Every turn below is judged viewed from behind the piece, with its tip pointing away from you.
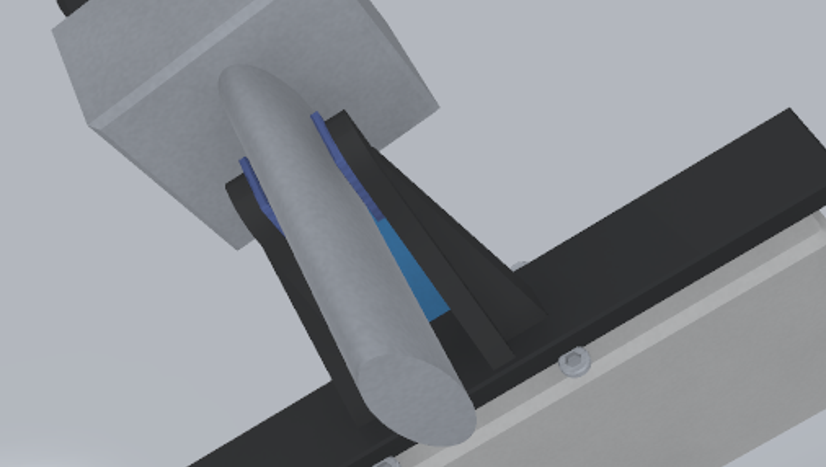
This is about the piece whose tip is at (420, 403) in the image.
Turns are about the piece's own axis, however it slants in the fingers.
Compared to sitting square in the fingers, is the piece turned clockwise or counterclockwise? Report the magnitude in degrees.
clockwise, 5.0 deg
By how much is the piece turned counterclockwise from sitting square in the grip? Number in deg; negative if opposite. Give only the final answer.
-5.0
